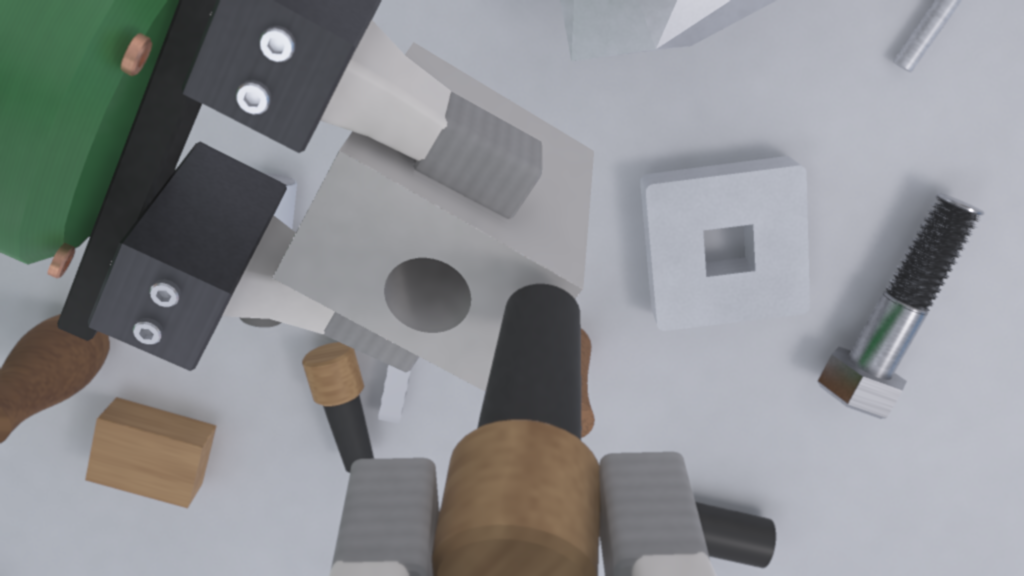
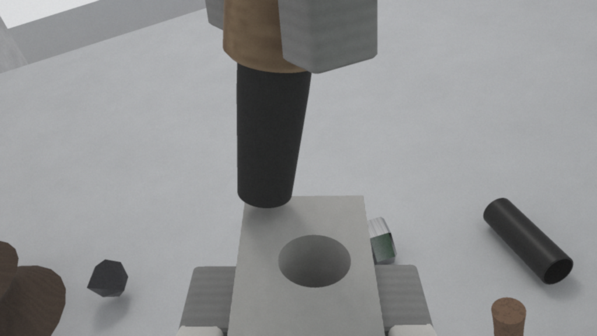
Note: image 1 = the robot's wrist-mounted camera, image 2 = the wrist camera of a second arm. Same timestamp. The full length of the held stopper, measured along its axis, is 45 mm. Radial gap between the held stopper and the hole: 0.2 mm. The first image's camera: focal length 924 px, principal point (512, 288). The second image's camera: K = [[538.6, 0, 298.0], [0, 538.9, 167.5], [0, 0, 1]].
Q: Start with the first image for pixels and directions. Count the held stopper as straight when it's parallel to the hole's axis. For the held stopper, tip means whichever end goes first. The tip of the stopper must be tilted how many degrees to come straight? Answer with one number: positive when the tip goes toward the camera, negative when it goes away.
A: -7.3°

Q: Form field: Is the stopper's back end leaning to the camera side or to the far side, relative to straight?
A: The back end leans 7.3° to the far side.

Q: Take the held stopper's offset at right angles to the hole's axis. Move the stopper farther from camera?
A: Yes

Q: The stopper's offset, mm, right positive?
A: 17.1 mm

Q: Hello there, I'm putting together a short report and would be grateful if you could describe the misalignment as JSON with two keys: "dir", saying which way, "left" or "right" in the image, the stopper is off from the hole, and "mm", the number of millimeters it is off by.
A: {"dir": "right", "mm": 17.1}

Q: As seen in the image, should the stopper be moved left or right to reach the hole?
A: Left

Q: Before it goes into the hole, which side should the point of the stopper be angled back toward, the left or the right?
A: It should be angled back toward the right.

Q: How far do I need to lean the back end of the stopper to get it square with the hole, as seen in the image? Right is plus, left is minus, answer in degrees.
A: -2.1°

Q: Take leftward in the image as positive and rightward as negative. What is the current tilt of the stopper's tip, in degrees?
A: 2.1°
